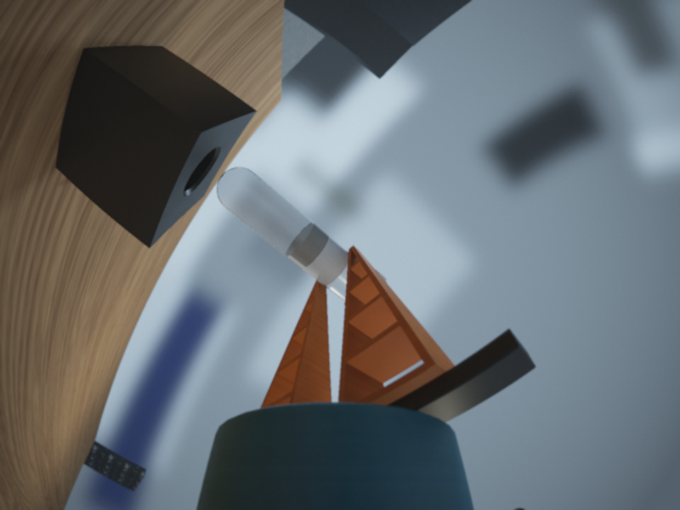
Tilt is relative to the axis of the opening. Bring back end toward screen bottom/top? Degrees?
Toward screen top, 3°
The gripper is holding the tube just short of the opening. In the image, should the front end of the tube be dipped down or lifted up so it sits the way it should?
down
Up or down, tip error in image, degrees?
Up 3°
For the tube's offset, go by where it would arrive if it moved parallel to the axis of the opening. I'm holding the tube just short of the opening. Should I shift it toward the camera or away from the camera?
I should shift it toward the camera.
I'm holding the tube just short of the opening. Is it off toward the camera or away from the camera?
It's off away from the camera.
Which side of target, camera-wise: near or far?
Far.
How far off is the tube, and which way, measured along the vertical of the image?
4.5 mm toward the top
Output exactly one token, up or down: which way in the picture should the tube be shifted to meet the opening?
down
